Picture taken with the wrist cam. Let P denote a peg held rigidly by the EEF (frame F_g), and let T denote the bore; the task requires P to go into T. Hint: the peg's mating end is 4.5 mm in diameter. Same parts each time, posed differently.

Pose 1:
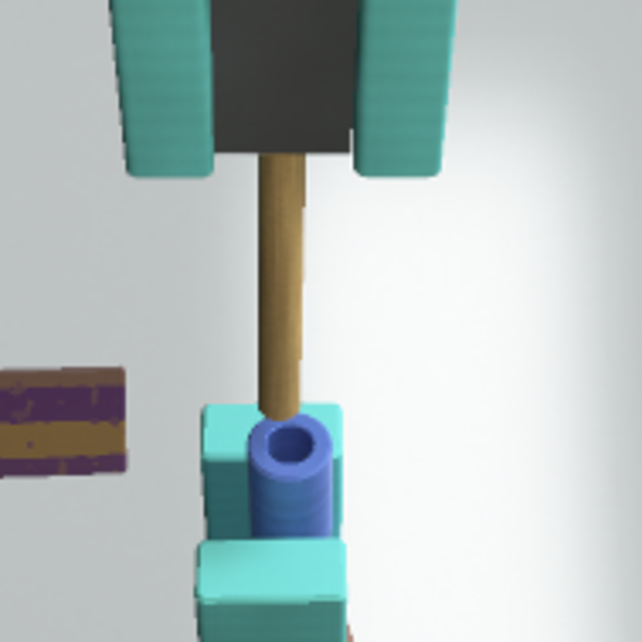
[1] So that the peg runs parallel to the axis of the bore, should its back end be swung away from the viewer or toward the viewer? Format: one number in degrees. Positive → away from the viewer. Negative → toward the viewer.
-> -4
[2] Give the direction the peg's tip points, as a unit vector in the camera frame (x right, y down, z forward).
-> [-0.04, 0.76, 0.65]

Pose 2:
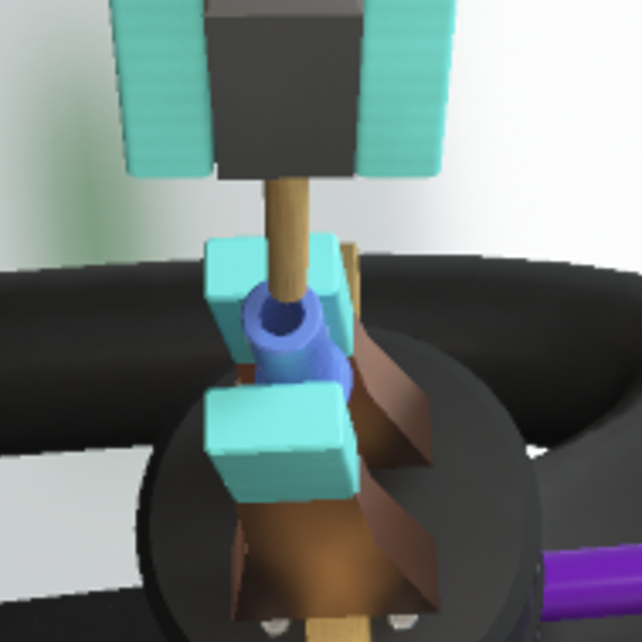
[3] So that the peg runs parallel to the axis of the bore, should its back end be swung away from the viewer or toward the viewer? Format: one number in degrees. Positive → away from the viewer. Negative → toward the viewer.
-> -2
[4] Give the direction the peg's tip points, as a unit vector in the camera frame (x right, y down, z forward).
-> [-0.03, 0.43, 0.90]
